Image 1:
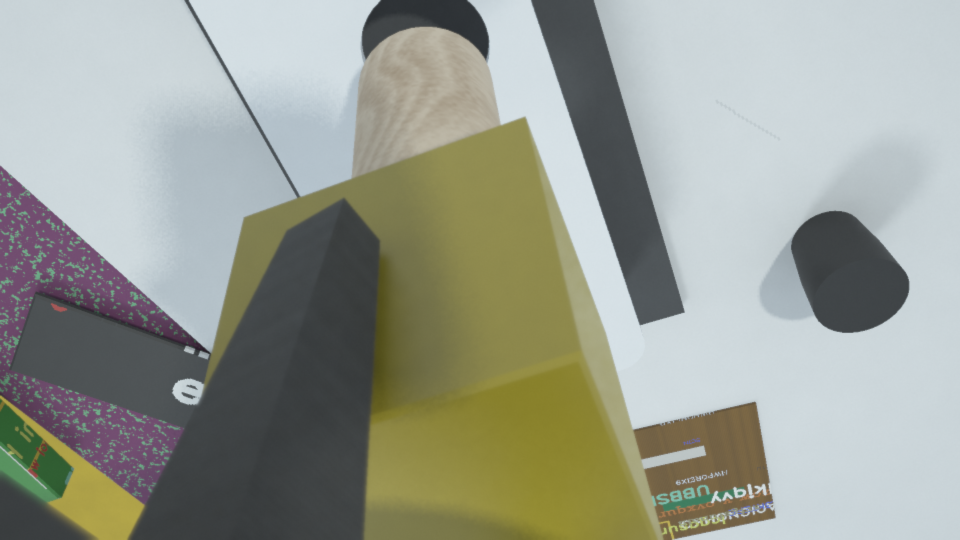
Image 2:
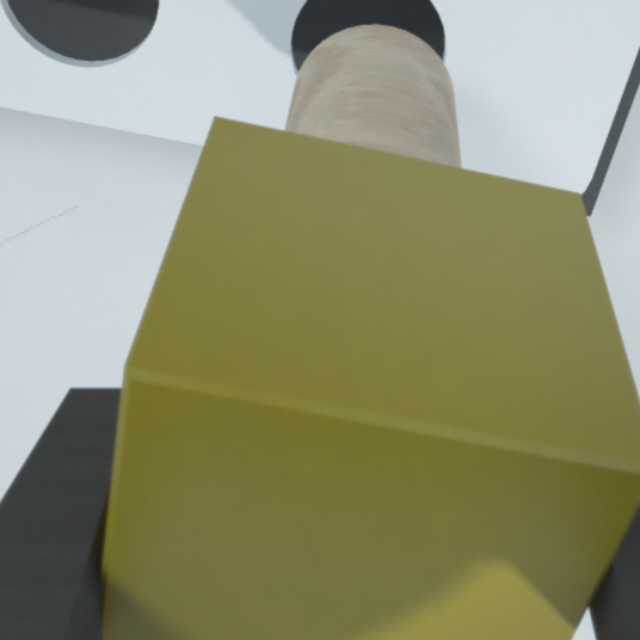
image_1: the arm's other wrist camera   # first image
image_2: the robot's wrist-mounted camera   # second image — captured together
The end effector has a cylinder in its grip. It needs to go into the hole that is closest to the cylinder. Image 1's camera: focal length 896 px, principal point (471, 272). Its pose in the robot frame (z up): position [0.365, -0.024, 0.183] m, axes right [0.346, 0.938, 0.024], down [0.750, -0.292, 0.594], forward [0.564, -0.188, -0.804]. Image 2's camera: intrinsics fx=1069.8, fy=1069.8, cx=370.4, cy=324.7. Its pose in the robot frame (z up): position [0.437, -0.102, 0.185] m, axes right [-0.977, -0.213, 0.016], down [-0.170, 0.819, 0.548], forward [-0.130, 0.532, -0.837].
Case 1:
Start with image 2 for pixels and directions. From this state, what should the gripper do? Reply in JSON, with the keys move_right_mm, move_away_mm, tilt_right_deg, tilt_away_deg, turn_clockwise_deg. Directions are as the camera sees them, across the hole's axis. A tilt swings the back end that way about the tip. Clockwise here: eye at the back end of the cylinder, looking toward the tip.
{"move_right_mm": -0.4, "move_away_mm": -0.8, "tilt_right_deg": 2, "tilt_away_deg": -1, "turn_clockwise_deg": 0}
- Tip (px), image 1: (425, 91)
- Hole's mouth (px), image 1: (425, 48)
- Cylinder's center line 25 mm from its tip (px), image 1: (430, 172)
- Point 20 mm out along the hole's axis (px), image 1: (423, 97)
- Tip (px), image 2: (373, 104)
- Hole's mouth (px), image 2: (368, 49)
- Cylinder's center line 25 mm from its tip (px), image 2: (368, 190)
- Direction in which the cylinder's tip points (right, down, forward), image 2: [0.03, -0.57, 0.82]
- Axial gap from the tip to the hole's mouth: 19.5 mm
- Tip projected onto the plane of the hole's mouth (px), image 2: (371, 55)
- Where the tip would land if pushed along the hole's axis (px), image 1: (427, 44)
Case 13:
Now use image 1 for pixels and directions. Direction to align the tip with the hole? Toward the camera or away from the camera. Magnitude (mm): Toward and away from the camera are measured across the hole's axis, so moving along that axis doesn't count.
0.8 mm away
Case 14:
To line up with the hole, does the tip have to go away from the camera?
Yes
